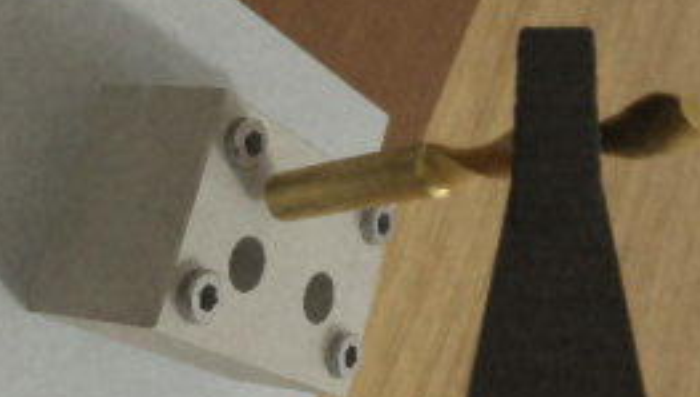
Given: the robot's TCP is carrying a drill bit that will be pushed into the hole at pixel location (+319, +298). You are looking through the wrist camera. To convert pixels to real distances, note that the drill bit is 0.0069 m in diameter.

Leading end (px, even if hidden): (282, 197)
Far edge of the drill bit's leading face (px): (298, 198)
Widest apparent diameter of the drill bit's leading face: 41 px
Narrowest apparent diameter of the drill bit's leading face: 33 px
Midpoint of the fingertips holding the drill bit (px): (556, 120)
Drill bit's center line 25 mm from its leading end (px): (409, 172)
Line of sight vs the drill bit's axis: 38°
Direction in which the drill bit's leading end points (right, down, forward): [-0.76, 0.17, 0.63]
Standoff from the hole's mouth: 2.0 mm
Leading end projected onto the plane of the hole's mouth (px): (270, 196)
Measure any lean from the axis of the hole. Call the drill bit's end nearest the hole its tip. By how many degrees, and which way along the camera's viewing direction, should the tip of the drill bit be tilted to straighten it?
16° toward the camera
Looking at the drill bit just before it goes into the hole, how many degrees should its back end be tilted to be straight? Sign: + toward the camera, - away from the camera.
-16°
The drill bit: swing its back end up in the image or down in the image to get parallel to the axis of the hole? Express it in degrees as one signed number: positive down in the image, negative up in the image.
9
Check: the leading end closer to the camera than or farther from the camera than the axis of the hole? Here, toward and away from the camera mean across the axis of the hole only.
Closer
